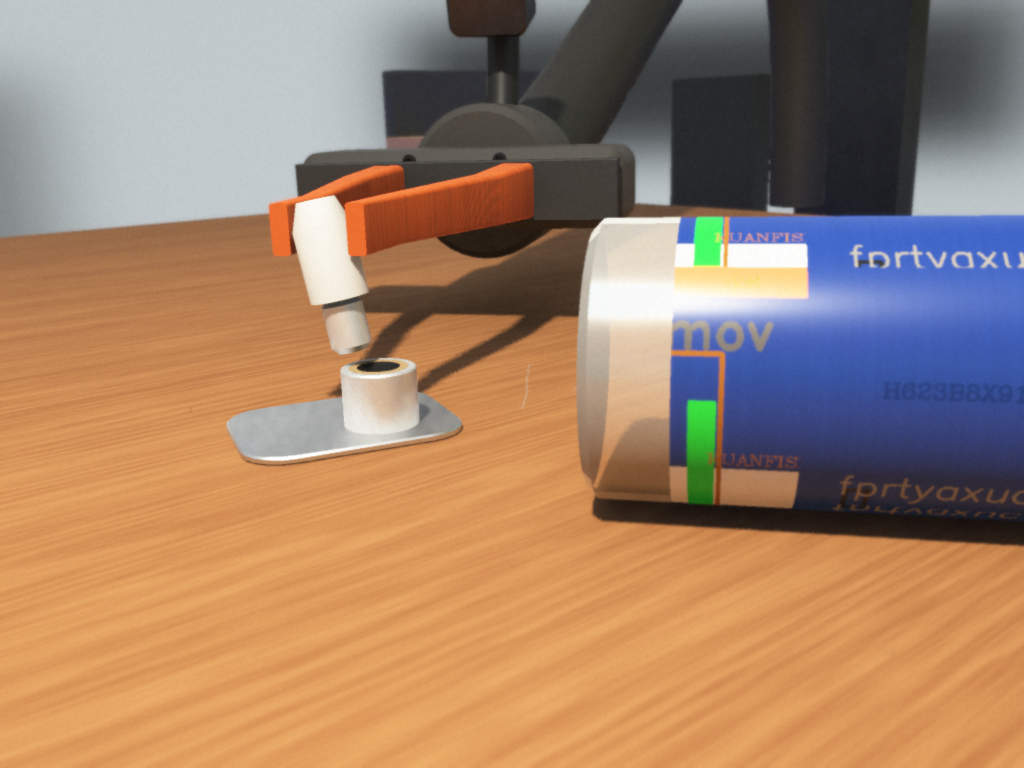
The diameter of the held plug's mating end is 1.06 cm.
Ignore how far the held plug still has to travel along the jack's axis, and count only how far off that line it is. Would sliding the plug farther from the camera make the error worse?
Yes

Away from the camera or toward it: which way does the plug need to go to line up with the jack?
toward

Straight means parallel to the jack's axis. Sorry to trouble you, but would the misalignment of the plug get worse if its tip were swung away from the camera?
No

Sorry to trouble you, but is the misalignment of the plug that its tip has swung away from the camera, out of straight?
No

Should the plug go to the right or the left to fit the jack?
It should go to the right.

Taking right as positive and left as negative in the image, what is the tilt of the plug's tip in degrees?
10°

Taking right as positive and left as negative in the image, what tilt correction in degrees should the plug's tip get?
-10°
